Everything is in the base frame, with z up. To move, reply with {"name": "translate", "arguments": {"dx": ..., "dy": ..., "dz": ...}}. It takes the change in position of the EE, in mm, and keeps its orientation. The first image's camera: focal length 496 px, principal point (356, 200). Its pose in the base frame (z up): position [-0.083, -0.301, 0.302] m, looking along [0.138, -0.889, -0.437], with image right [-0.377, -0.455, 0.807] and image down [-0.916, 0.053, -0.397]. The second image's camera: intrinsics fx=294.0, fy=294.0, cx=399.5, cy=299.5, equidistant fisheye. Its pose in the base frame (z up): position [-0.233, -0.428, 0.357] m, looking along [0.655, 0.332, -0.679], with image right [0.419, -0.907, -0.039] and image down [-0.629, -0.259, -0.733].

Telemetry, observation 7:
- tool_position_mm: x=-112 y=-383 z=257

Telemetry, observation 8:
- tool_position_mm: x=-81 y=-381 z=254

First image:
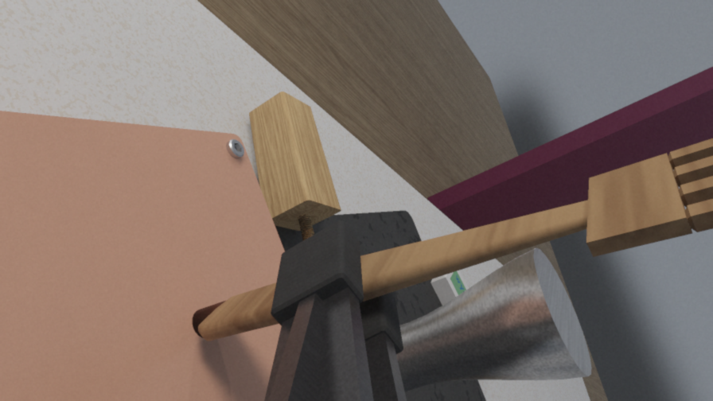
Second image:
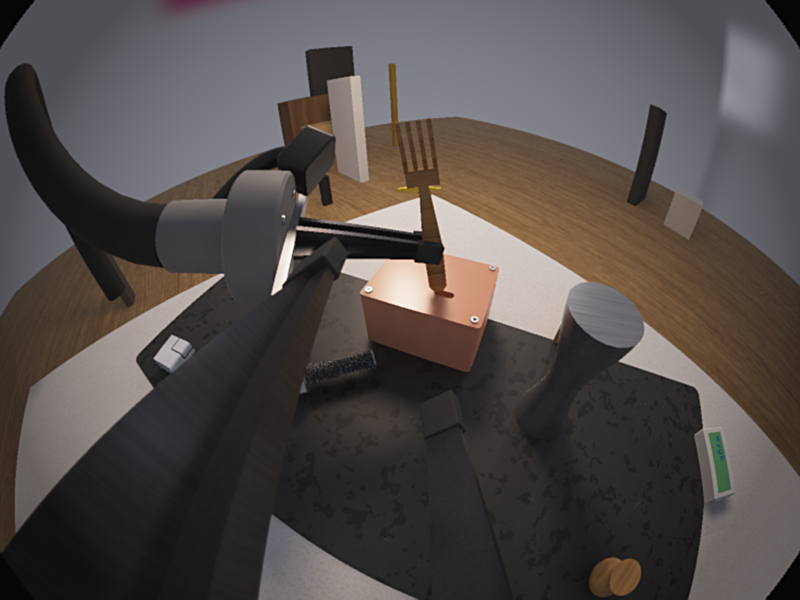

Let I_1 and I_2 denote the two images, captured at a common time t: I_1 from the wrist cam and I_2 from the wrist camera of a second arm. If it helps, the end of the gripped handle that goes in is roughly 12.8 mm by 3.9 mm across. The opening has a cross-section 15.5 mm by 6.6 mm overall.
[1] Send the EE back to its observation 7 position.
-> {"name": "translate", "arguments": {"dx": -31, "dy": -2, "dz": 3}}
